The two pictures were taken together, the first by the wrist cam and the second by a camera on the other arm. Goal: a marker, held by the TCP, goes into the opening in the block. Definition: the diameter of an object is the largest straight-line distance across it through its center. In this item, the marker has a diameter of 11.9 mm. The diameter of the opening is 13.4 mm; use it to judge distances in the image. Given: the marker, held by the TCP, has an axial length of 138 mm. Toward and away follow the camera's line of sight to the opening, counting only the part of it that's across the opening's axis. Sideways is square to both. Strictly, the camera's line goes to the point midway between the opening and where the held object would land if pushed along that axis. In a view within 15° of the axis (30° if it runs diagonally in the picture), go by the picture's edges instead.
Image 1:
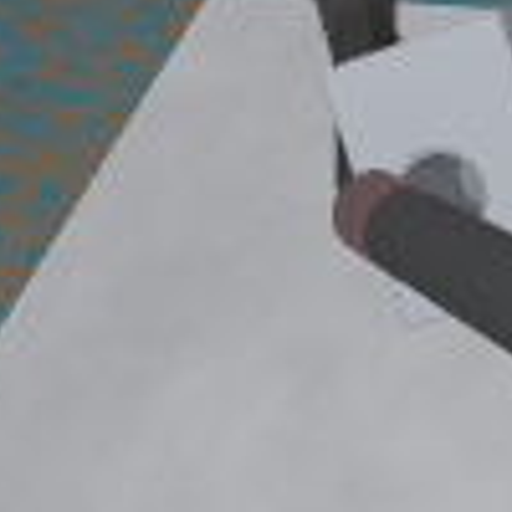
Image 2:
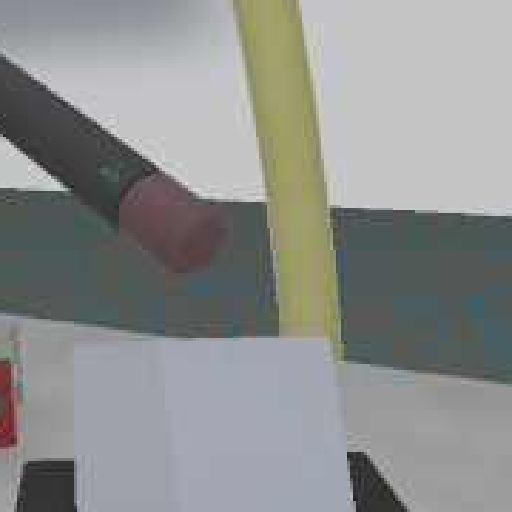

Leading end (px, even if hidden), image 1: (371, 210)
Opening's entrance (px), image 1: (438, 198)
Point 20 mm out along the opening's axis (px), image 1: (393, 220)
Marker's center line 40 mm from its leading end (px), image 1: (486, 276)
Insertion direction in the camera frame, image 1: [0.20, -0.11, 0.97]
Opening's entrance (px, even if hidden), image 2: (207, 404)
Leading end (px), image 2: (200, 246)
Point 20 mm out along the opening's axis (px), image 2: (197, 281)
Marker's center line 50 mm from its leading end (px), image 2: (17, 106)
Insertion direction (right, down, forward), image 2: [0.01, 0.91, -0.41]
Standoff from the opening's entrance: 24.6 mm
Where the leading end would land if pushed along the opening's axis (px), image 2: (214, 398)
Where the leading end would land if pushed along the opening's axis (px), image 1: (429, 185)

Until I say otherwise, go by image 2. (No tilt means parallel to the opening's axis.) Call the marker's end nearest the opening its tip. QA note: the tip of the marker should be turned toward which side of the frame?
Left

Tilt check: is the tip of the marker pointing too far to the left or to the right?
right

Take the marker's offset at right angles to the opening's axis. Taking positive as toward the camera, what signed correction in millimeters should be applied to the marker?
-2.3 mm

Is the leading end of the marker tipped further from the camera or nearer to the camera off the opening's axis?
Nearer

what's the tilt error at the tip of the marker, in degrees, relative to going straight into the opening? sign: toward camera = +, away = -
+13°

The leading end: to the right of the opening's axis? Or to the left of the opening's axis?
Right

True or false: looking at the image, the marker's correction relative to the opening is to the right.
False

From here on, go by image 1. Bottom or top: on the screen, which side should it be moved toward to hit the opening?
bottom

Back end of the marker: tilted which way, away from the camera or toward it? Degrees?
Toward the camera, 36°

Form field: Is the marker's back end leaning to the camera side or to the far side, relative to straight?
The back end leans 36° to the camera side.
